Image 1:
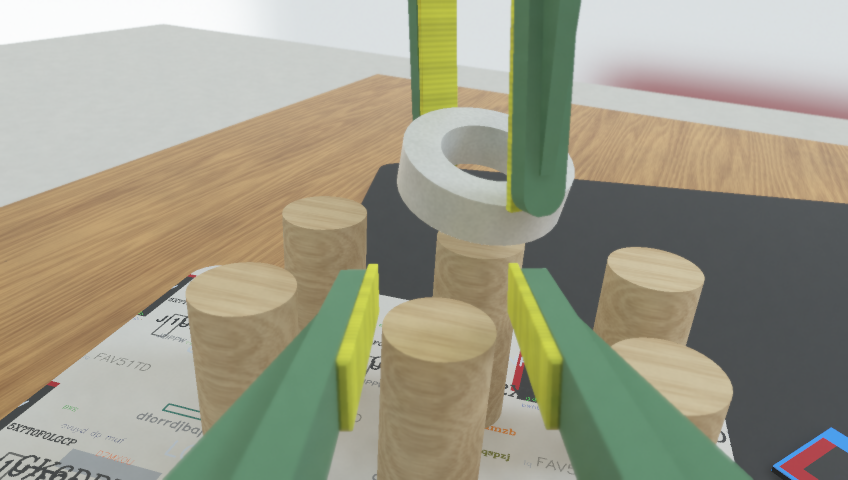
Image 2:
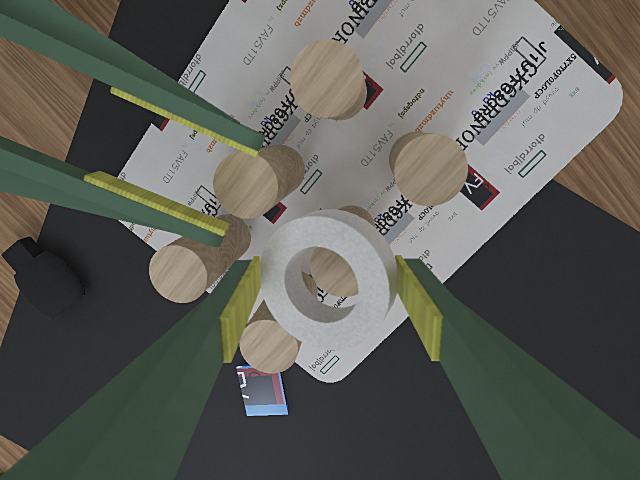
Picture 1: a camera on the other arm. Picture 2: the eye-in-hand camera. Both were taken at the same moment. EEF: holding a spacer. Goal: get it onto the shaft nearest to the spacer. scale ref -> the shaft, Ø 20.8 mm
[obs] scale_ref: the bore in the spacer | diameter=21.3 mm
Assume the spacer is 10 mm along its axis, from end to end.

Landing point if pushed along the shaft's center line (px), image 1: [474, 242]
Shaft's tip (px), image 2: [342, 266]
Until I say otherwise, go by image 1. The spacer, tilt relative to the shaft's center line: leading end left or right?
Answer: Left
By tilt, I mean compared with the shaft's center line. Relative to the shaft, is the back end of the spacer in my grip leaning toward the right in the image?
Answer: Yes
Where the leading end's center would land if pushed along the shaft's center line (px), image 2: [338, 259]
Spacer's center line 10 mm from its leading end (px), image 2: [320, 284]
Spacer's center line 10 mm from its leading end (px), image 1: [489, 153]
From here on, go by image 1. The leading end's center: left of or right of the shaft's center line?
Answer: Left
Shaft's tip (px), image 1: [481, 238]
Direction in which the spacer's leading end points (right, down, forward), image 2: [0.40, -0.24, 0.89]
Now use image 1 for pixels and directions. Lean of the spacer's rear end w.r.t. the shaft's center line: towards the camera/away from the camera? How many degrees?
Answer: Towards, 13.8°
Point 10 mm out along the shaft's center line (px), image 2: [339, 278]
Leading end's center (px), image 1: [479, 191]
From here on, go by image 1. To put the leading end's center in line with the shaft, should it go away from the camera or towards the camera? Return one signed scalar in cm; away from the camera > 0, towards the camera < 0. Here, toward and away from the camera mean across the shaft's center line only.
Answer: 0.24
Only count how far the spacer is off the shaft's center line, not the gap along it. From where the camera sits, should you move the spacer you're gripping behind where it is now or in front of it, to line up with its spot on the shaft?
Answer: Behind
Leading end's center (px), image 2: [334, 273]
